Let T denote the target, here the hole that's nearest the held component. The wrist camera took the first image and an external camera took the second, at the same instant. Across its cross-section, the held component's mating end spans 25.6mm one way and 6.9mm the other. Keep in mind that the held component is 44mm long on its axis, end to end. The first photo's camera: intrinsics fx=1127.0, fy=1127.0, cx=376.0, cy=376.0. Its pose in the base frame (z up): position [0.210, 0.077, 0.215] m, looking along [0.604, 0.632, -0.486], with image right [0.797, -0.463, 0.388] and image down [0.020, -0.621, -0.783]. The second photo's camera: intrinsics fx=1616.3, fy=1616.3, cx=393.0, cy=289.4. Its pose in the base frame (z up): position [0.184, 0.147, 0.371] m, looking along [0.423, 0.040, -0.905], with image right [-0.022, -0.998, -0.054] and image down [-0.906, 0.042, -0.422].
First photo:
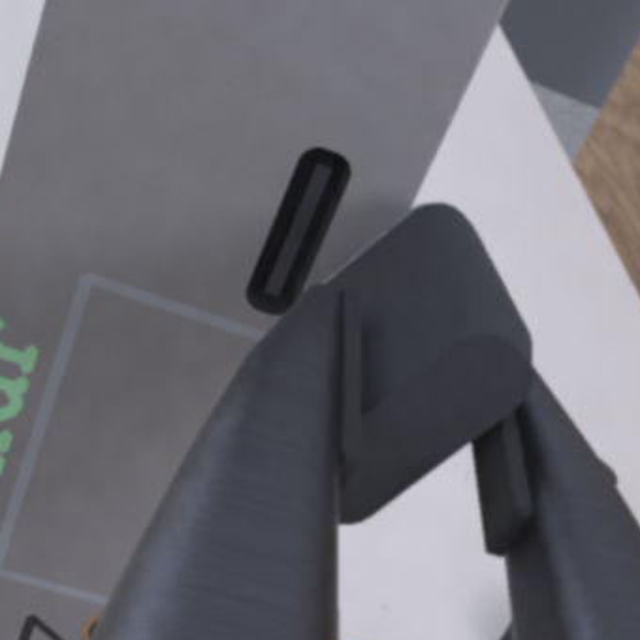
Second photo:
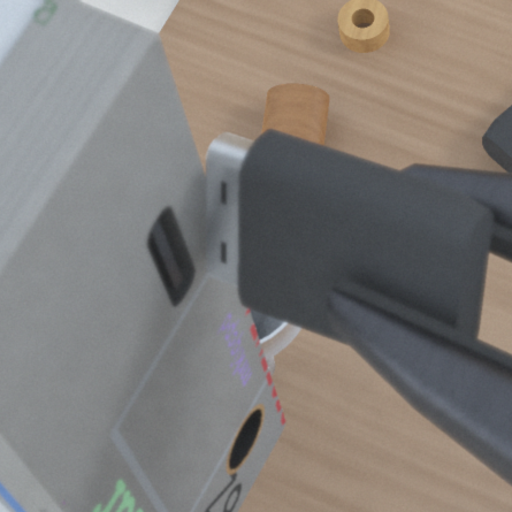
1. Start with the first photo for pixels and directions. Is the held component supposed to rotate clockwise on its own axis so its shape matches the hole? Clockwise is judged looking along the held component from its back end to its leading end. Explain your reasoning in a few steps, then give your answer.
Across its leading end, its midline runs from x=301, y=329 to x=443, y=212
Matched to the hole, that would run from x=336, y=350 to x=407, y=188
So it's rolled about 28° clockwise
Answer: No
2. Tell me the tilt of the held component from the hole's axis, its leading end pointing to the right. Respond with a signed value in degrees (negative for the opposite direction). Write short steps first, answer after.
Leading end at x=370, y=272
30 mm back along its center line: x=397, y=372
If it were straight, that would be at x=378, y=392
The difference has a component of 17.9 px to the right
At about 8.73 px/mm, that's 17.9 / 8.73 = 2.1 mm
Its back end leans asin(2.1 / 30) = 4° that way, so its leading end points to the left
Answer: -4
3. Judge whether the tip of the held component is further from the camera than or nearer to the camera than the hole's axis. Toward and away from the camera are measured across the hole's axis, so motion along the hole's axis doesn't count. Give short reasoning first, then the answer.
The first photo: leading end at x=370, y=272, hole at x=296, y=235
The second photo: leading end at x=217, y=205, hole at x=172, y=258
Let g be the gap along the axis, d the offset away from the first photo's camera, and s the offset to the right in the first photo
s ≈ 10.1 mm
In the first photo it looks 4.4 mm out along the axis: 0.43 g + 0.9 d - 0.07 s = 4.4
In the second photo it looks 3.0 mm out along the axis: 0.93 g + 0.36 d - 0.02 s = 3.0
Solving: g = 1.5 mm, d = 4.9 mm
Answer: Further
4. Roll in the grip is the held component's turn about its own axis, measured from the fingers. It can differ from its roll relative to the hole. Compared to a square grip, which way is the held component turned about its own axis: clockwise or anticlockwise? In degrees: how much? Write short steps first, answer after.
Across its leading end, its midline runs from x=301, y=329 to x=443, y=212
Square in the fingers, that would run from x=336, y=350 to x=407, y=188
So it's rolled about 28° clockwise
Answer: Clockwise, 28°
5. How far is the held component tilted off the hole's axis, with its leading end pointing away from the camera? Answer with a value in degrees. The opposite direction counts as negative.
5
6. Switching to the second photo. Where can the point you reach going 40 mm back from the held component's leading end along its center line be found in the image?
x=449, y=286
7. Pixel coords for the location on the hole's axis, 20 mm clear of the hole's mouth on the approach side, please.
x=286, y=309
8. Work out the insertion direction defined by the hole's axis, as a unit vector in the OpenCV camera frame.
[-0.89, -0.39, 0.23]
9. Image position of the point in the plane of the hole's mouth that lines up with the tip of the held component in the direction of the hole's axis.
x=208, y=202
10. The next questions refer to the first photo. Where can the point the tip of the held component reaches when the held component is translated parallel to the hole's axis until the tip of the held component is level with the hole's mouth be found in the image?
x=370, y=267
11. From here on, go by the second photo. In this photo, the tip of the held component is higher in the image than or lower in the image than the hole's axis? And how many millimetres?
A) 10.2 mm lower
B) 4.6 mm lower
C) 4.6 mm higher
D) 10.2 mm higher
D
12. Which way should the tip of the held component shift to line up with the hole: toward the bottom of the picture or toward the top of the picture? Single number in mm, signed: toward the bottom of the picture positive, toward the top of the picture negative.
10.2
